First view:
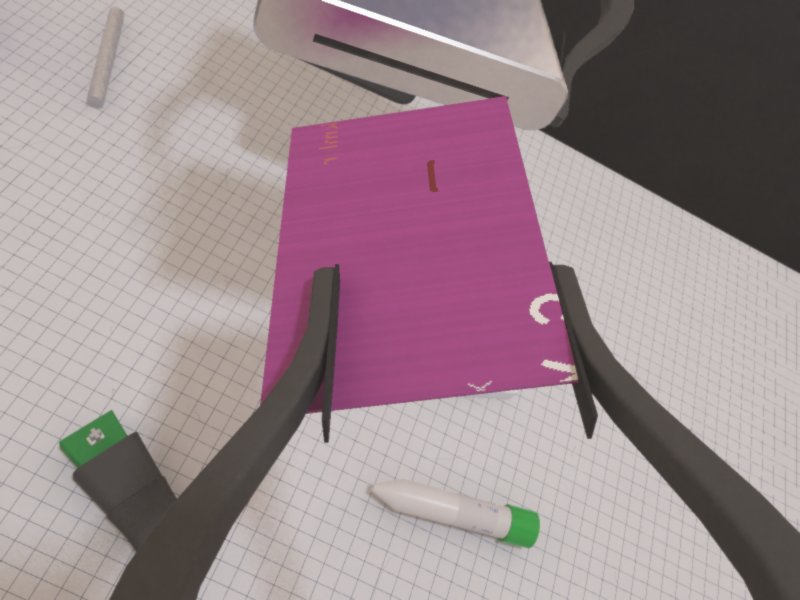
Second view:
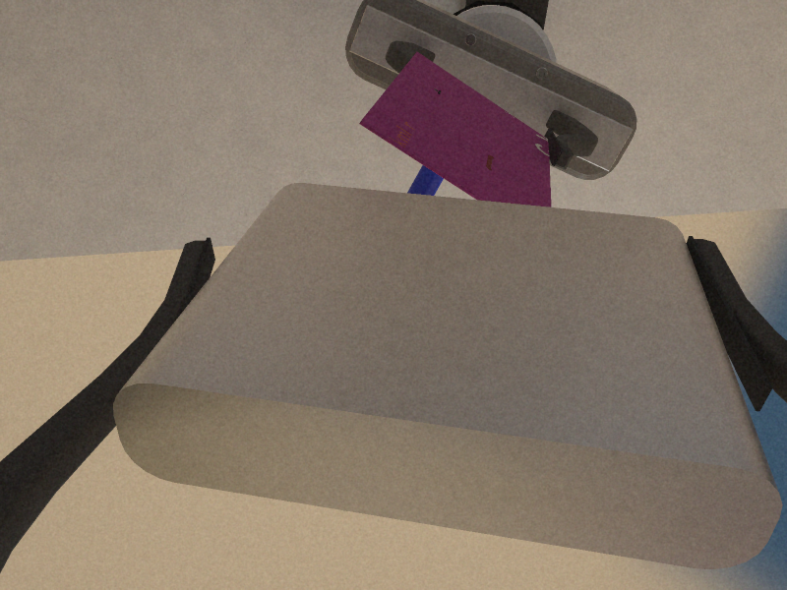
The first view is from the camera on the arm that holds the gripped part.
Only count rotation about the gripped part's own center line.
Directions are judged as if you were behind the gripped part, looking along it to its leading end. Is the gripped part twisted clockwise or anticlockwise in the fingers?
anticlockwise
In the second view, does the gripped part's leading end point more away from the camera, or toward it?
toward
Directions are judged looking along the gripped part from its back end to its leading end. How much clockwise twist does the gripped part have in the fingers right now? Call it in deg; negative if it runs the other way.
-8
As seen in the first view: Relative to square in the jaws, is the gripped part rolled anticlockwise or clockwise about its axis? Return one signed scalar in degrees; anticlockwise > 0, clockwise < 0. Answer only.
+8
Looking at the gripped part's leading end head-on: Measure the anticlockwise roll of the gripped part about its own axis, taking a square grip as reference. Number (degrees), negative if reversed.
-8
